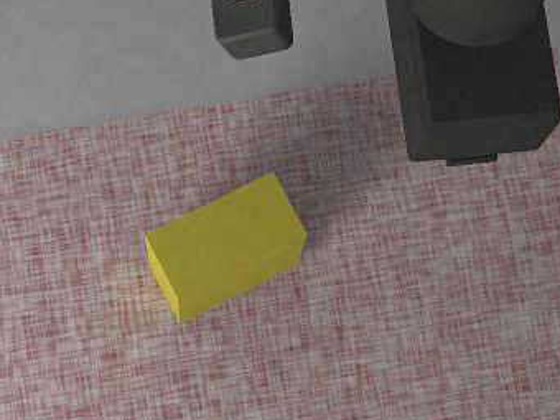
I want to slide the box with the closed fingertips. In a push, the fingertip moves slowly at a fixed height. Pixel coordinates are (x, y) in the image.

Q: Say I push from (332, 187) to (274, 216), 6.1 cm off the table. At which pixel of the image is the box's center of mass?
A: (224, 251)

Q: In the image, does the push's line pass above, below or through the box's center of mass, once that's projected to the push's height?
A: Through it

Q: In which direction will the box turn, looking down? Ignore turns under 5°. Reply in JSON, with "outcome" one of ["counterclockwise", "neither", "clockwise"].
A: {"outcome": "neither"}
